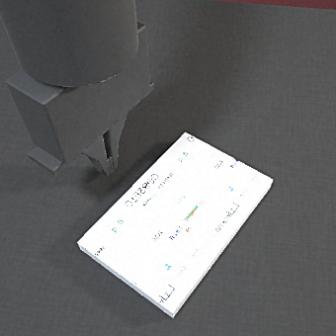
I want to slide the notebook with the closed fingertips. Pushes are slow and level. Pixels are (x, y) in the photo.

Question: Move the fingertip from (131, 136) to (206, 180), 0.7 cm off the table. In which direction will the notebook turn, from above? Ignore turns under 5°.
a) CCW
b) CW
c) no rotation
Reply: b
